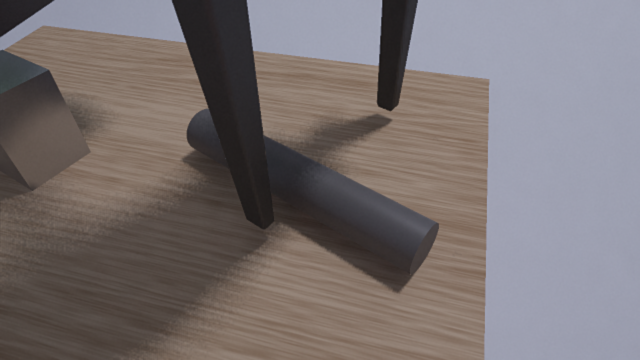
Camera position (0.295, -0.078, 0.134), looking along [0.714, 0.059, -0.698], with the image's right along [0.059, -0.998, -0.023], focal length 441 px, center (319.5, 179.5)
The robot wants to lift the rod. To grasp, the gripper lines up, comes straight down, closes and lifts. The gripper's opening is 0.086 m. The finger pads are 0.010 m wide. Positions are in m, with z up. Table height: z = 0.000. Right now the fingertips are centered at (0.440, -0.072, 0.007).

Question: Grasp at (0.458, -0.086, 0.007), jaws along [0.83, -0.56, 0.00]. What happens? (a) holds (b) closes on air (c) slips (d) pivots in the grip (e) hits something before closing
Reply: e
